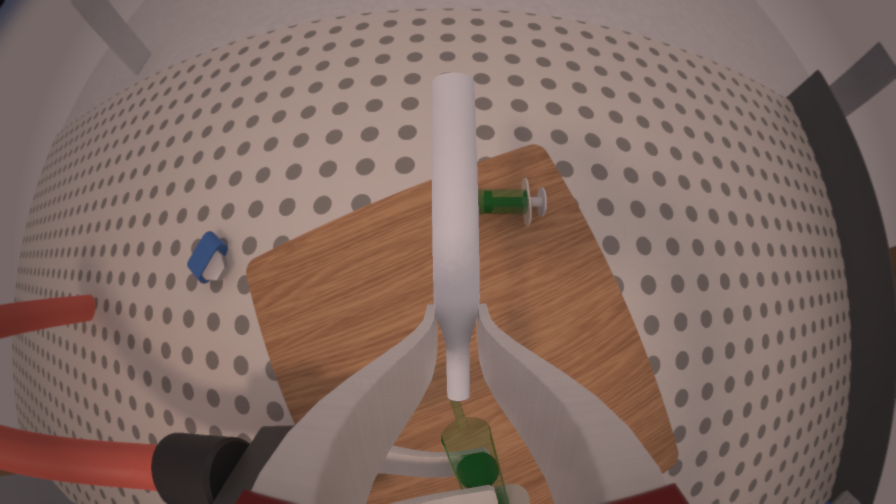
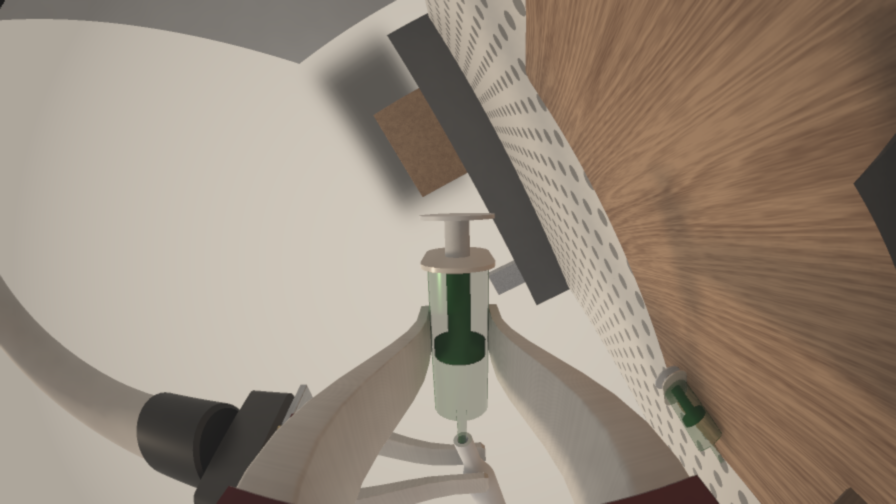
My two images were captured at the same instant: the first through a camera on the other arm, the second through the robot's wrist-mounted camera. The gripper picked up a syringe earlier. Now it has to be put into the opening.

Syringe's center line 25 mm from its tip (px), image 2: (461, 398)
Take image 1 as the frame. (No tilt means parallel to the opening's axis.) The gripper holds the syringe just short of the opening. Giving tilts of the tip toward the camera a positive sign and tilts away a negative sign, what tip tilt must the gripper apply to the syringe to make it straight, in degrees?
-12.7°
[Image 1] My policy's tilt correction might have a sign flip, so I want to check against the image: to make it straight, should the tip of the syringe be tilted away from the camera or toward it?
The tip should be tilted away from the camera.
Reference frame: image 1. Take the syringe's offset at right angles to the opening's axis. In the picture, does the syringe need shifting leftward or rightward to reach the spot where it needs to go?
It needs shifting rightward.
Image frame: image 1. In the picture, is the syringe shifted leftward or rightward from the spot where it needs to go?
It's shifted leftward.
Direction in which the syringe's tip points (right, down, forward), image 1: [-0.23, -0.94, -0.25]
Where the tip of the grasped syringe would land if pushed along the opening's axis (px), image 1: (454, 396)
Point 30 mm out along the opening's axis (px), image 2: (445, 399)
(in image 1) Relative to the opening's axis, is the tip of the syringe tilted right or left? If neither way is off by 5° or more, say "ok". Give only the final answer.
Left
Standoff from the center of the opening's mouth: 1.2 mm
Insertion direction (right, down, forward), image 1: [-0.02, -1.00, -0.03]
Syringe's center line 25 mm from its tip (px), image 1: (467, 438)
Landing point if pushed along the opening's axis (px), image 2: (462, 442)
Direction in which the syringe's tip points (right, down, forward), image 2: [0.02, 0.98, 0.18]
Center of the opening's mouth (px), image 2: (462, 439)
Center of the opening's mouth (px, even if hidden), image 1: (458, 396)
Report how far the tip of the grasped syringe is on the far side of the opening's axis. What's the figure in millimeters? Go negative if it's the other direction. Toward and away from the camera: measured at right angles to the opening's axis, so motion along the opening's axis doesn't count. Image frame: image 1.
0.0
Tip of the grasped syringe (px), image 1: (454, 398)
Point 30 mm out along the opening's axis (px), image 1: (459, 454)
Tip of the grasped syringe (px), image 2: (462, 440)
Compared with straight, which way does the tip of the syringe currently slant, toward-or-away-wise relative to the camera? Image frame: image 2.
Toward the camera
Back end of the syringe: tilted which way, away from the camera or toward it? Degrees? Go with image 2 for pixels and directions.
Away from the camera, 8.6°
